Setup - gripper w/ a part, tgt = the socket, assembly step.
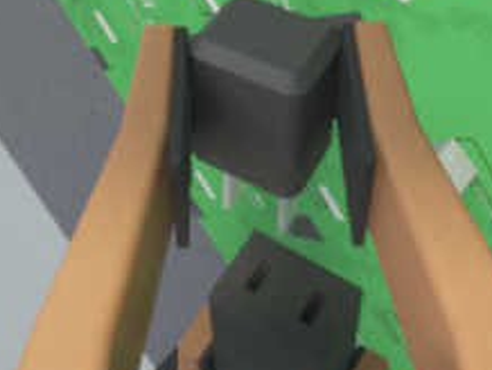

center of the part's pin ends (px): (259, 210)
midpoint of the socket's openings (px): (285, 291)
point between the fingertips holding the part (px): (264, 68)
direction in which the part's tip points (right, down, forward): [0.01, 0.79, 0.61]
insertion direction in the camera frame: [0.05, 0.75, 0.66]
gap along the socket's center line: 8.2 mm
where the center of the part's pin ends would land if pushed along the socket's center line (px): (260, 232)
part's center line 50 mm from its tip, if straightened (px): (256, 46)
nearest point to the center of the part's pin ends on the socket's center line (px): (285, 270)
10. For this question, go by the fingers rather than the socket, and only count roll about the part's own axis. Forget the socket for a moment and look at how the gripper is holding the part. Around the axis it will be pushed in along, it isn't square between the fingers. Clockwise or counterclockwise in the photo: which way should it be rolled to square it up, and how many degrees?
counterclockwise, 30 degrees
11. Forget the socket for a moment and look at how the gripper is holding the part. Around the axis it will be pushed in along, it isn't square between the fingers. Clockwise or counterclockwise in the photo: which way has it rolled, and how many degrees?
clockwise, 30 degrees
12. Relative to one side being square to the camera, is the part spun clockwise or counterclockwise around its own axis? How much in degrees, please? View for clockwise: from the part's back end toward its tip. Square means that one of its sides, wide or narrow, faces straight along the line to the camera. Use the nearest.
clockwise, 26°
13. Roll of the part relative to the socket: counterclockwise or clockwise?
counterclockwise
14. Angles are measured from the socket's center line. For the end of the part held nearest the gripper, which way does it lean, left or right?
right
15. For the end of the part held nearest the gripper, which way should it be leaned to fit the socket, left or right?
left
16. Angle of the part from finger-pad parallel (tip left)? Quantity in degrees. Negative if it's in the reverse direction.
1
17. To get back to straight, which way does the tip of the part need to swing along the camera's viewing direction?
Away from the camera
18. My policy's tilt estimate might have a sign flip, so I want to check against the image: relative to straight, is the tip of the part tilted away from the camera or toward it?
The tip is tilted toward the camera.
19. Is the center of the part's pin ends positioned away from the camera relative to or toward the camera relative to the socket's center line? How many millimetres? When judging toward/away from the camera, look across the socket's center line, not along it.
away, 13.4 mm
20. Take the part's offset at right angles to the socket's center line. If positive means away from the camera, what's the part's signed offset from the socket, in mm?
+13.4 mm
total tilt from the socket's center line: 4°
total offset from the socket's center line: 14.4 mm
